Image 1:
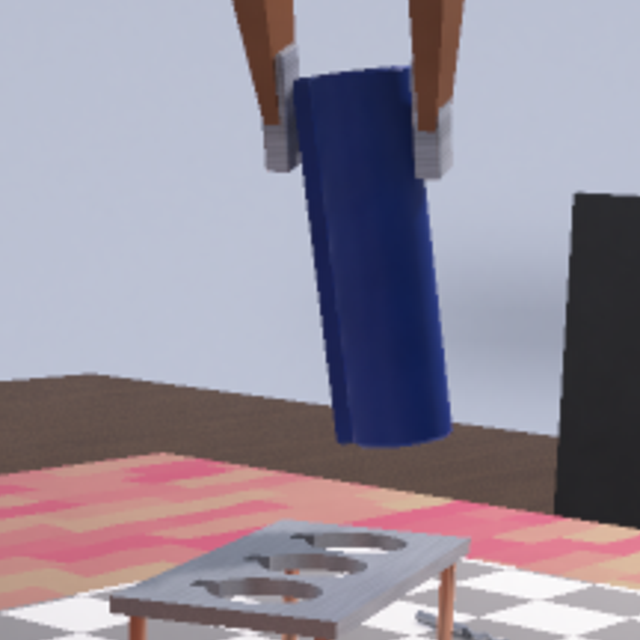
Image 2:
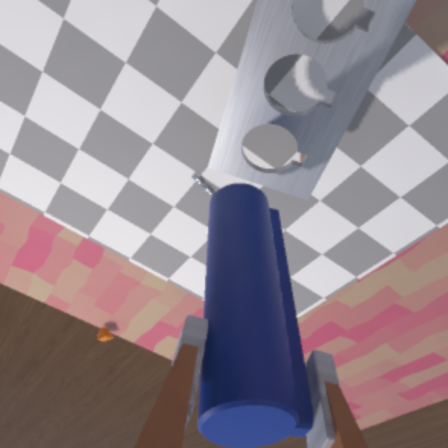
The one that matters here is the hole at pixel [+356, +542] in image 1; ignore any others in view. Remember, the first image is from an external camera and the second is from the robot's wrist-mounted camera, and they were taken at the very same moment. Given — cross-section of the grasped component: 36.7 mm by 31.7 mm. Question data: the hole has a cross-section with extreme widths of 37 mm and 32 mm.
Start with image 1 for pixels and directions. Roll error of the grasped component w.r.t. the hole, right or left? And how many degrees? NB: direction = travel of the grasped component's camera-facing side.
0°
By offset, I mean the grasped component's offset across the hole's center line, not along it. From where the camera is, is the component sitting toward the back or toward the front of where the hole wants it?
back
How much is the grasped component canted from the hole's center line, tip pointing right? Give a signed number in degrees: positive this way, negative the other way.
9
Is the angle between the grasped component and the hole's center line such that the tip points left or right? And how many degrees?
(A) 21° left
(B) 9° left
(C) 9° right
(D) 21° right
C
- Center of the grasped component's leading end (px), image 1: [403, 439]
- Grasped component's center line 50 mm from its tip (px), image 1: [384, 279]
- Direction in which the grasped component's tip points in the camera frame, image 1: [0.11, 0.96, 0.27]
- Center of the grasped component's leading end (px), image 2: [239, 206]
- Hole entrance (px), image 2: [269, 149]
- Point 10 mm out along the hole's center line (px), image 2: [268, 159]
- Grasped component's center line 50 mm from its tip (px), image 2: [242, 276]
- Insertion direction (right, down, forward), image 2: [0.11, -0.63, 0.77]
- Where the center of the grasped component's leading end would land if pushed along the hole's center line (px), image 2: [245, 173]
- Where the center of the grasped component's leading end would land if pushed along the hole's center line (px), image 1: [399, 533]
